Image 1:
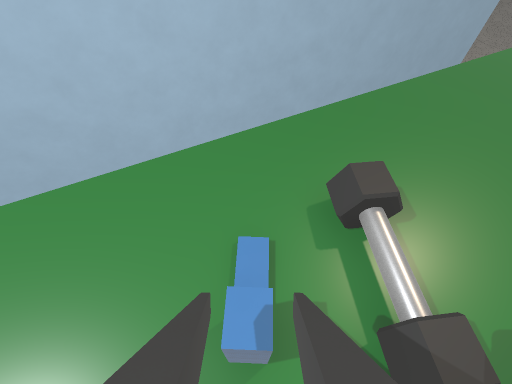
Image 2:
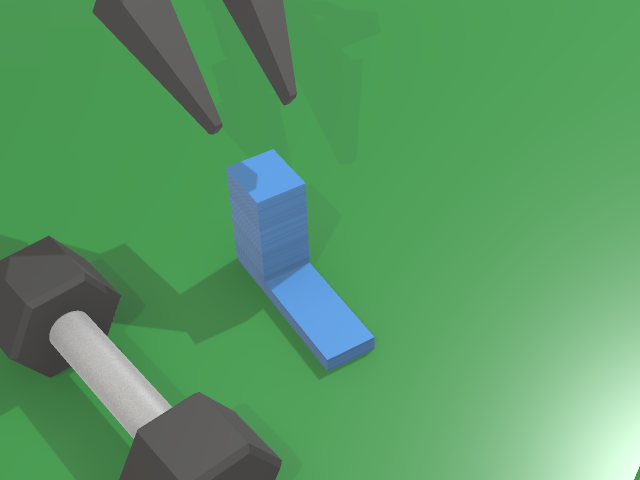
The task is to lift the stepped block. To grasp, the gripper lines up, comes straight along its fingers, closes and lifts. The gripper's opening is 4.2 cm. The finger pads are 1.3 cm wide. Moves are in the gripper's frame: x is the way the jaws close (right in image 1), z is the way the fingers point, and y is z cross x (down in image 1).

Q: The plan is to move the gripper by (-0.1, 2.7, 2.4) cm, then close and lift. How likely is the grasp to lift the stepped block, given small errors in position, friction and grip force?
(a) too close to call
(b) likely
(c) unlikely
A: a
